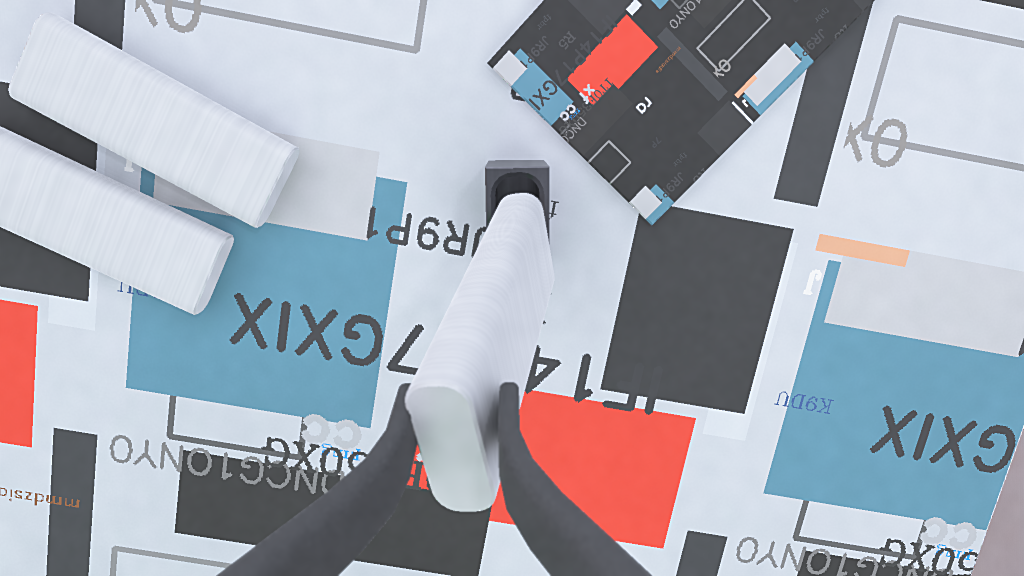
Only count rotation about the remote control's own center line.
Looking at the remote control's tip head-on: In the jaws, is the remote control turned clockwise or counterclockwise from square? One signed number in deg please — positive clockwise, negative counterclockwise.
10.0
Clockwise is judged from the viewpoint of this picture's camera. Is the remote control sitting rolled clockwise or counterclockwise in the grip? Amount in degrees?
10.0° counterclockwise
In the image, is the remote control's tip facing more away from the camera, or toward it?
away
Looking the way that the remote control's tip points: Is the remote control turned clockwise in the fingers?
no
